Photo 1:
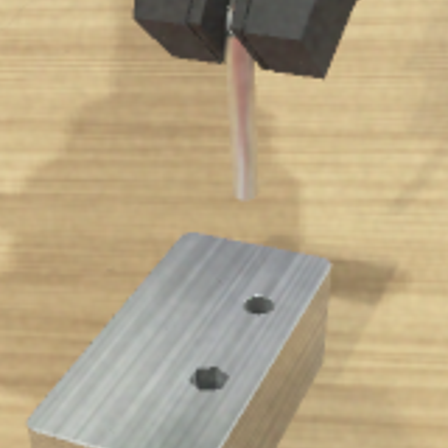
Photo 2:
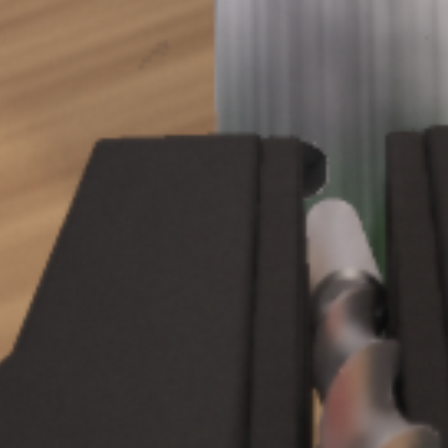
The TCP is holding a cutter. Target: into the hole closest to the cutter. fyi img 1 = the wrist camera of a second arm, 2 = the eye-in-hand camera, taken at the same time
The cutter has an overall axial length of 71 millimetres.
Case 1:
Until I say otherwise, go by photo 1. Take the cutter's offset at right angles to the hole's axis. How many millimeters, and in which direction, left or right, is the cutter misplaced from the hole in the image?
3 mm, left

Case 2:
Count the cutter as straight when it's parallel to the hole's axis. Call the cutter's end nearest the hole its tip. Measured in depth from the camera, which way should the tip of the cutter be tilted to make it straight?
Toward the camera

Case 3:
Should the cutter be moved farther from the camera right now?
No

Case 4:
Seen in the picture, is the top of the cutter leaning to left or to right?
left

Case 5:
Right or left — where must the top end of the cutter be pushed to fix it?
It must be pushed to the right.

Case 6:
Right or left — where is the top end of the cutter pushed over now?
It is pushed over to the left.
